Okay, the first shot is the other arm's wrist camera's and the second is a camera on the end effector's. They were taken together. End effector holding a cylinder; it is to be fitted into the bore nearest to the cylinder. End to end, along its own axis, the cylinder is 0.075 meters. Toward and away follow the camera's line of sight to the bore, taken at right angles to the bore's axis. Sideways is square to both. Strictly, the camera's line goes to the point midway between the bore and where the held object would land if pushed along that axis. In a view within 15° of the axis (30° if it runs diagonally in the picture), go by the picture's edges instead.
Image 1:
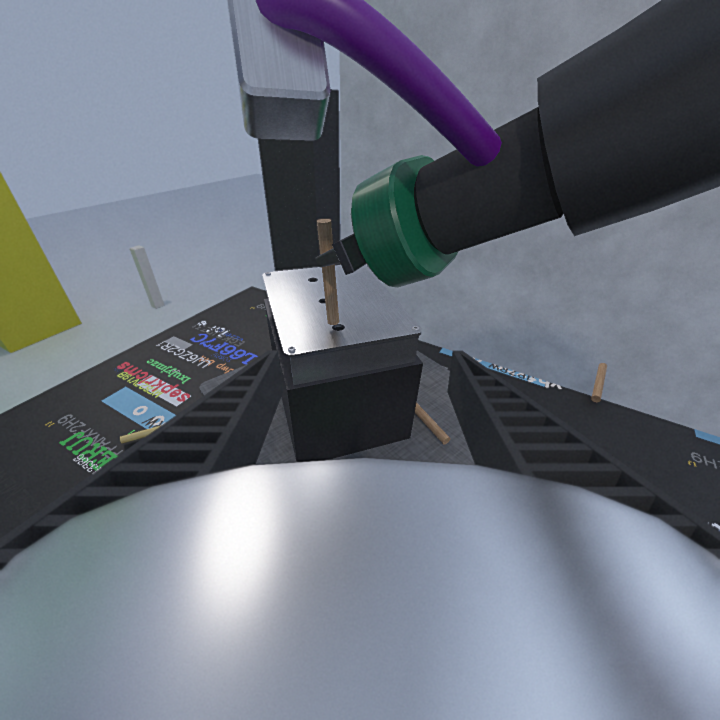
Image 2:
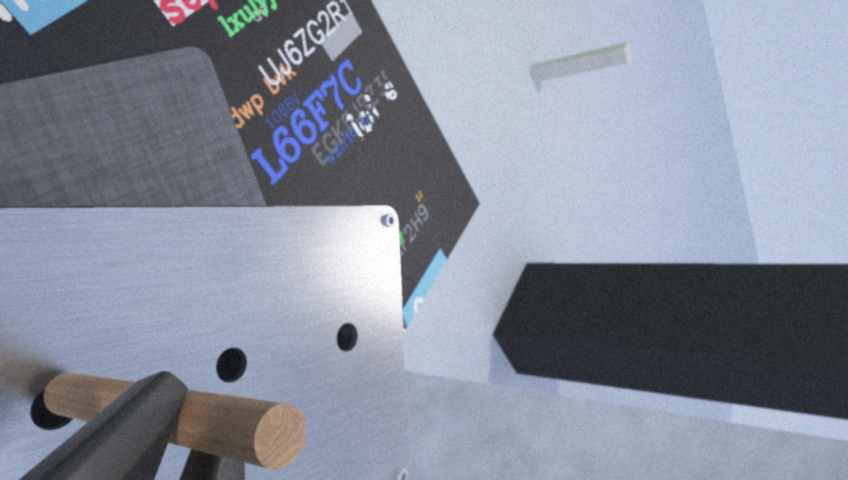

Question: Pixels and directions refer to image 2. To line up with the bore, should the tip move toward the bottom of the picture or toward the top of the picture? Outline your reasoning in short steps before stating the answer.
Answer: Tip at (67, 393), bore at (55, 407)
Gap along the axis ≈ 5.0 mm
Pushed straight in, it lands at (58, 390)
Its miss has a component of 17.1 px toward the top of the picture
Scale that way ≈ 4.94 px/mm
Offset = 17.1 / 4.94 = 3.5 mm
=> Down
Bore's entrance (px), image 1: (338, 327)
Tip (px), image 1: (333, 322)
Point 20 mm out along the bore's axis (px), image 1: (338, 304)
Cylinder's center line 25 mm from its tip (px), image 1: (330, 292)
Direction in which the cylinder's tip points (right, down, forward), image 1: [0.03, 0.79, 0.61]
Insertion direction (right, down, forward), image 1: [-0.03, 0.79, 0.61]
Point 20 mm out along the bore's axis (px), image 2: (92, 422)
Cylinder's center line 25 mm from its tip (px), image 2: (119, 403)
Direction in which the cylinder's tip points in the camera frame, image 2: [-0.78, 0.08, 0.62]
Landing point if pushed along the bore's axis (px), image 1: (333, 327)

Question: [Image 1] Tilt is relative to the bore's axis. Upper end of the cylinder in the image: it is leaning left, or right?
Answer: left

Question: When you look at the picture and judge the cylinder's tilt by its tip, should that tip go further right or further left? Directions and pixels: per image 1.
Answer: The tip should go further left.
